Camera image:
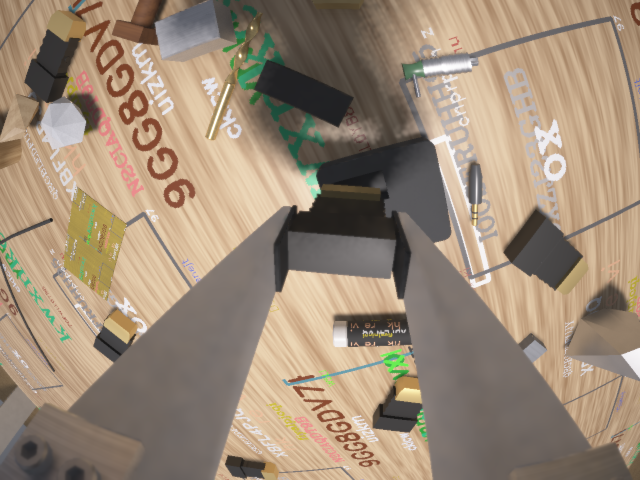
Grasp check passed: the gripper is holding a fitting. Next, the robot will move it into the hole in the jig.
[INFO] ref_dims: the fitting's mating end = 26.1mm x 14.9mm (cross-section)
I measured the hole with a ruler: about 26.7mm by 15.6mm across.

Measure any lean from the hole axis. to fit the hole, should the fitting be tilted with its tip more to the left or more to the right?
left
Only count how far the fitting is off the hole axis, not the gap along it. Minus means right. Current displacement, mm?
4.4 mm
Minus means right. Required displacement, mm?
-4.4 mm
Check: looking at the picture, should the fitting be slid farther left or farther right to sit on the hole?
Farther right
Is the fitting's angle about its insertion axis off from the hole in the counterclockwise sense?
No.
